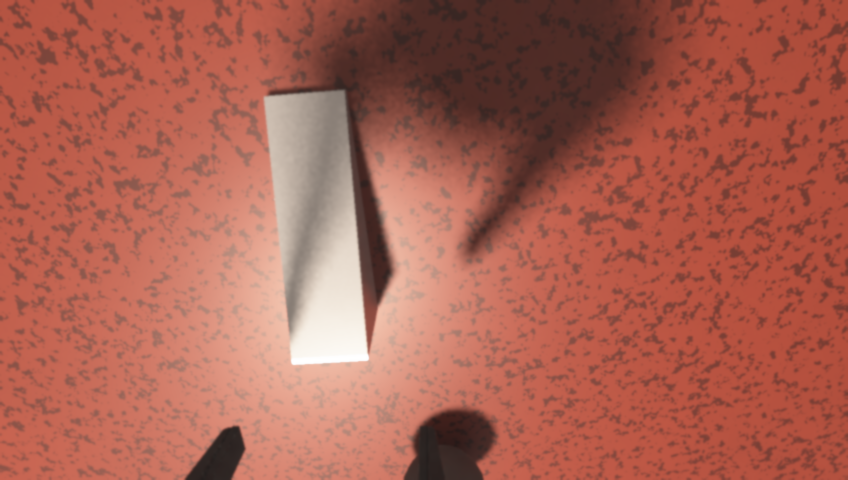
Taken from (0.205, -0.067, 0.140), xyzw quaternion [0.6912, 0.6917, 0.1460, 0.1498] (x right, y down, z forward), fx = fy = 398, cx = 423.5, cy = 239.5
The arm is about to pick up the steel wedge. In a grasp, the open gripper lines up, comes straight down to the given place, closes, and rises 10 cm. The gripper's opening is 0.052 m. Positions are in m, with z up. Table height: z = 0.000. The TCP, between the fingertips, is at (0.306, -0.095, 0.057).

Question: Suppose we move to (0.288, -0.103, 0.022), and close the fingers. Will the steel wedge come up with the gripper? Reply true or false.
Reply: true

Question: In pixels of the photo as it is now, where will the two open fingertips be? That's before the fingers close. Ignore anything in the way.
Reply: (250, 317) and (397, 316)

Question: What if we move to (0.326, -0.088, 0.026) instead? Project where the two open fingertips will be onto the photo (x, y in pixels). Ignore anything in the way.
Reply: (303, 406) and (438, 405)

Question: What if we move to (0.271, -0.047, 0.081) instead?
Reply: (397, 419) and (656, 418)

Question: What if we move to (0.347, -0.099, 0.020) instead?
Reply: (287, 431) and (411, 431)

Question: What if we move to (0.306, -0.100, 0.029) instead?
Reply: (261, 369) and (405, 369)

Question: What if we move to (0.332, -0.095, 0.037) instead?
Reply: (279, 440) and (420, 439)

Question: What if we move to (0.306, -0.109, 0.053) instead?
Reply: (200, 426) and (371, 426)

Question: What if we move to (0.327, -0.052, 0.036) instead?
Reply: (394, 430) and (537, 430)
